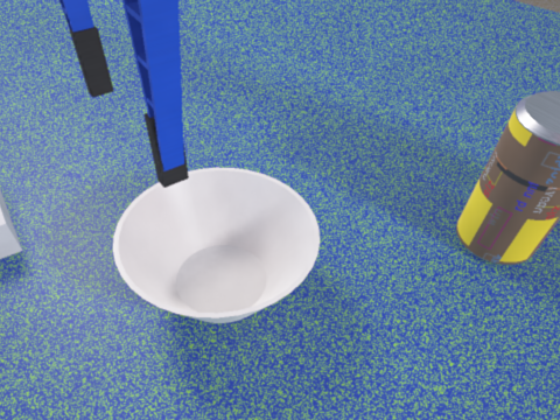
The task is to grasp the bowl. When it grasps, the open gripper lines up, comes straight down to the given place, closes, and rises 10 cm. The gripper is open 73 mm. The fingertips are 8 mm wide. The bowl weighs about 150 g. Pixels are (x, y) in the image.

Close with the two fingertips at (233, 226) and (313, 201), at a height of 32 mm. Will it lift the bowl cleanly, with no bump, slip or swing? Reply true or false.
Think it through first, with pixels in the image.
Way in: clear.
The fingers overlap it by 26 mm from their tips.
Width at the pads: 24 mm
Once gripped, the pads press on it about 30° from head-on.
Weight: about 150 g
Center of mass: (219, 261), 64 mm horizontally from the middle of where it's gripped
That's more twist than the pads can resist.
Answer: false
